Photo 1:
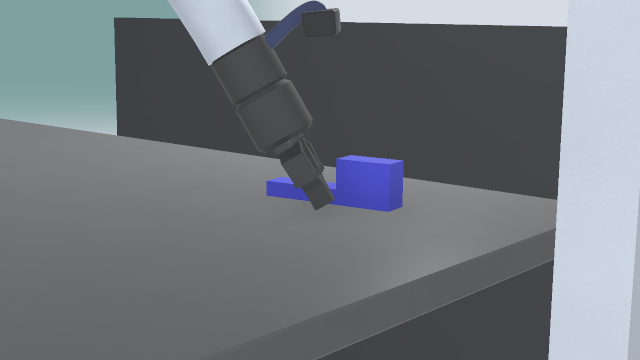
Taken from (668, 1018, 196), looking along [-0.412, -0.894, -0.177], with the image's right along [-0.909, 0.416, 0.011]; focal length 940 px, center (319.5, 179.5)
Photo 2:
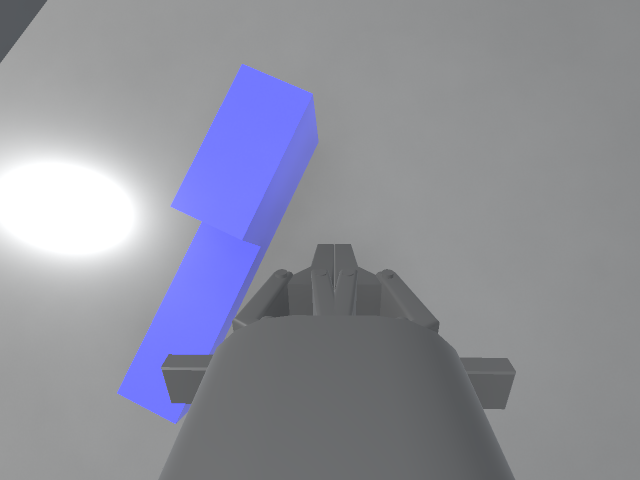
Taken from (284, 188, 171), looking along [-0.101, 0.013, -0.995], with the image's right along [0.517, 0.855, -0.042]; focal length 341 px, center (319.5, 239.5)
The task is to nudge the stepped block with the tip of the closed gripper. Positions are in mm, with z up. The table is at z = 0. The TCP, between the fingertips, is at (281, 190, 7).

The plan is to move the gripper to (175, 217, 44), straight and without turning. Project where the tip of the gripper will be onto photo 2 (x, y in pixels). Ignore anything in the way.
(255, 1)

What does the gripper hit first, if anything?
The stepped block
